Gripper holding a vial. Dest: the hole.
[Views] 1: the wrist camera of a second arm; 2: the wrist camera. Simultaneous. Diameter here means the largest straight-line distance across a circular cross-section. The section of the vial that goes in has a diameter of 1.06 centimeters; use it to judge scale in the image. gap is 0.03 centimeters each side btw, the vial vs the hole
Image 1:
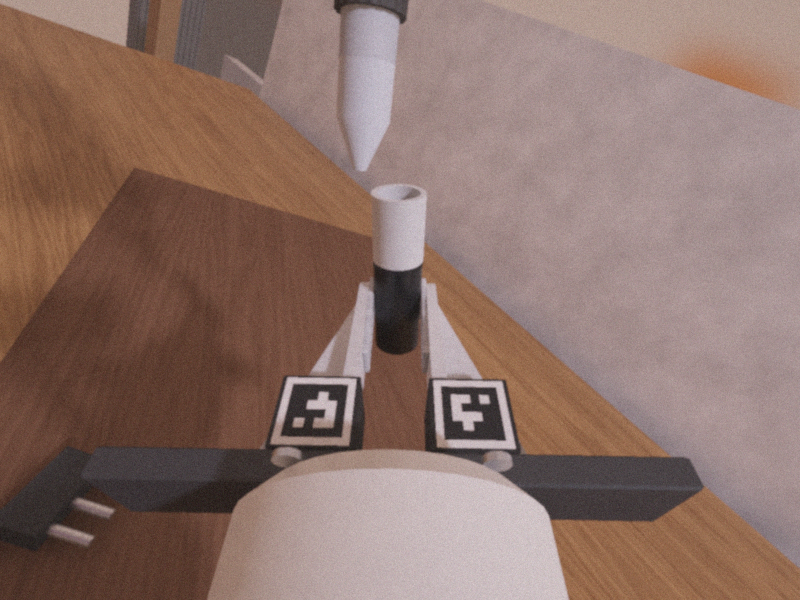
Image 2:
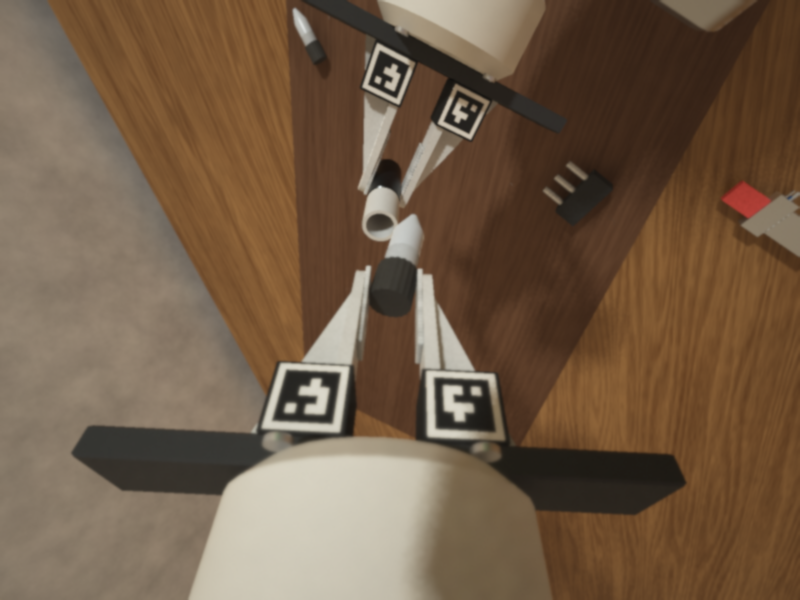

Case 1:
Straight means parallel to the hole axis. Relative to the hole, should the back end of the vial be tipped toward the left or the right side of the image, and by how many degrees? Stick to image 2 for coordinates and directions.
Toward the right side, 9 degrees

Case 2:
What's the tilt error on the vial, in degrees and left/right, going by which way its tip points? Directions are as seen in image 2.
9° right

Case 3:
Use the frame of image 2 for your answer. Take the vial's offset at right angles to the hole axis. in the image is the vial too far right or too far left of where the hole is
too far right

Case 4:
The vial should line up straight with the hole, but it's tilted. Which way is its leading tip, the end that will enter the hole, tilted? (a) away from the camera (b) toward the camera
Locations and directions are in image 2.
b

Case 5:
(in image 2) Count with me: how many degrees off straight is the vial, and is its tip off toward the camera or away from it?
9 degrees, toward the camera.

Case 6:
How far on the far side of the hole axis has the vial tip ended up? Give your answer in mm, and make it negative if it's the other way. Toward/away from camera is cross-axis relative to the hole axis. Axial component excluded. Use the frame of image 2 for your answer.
-10.4
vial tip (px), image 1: x=359, y=170
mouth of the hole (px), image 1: x=398, y=192
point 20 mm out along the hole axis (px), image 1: x=400, y=103
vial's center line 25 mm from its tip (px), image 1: x=369, y=27
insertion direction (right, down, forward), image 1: [-0.01, 0.83, 0.56]
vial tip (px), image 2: x=413, y=217
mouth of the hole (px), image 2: x=380, y=226
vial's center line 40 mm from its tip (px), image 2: x=389, y=303
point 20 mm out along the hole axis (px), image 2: x=375, y=256
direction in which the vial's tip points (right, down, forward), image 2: [0.20, -0.76, 0.61]
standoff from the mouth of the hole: 9.1 mm
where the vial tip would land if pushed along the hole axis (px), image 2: x=413, y=204
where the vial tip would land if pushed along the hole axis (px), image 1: x=361, y=212
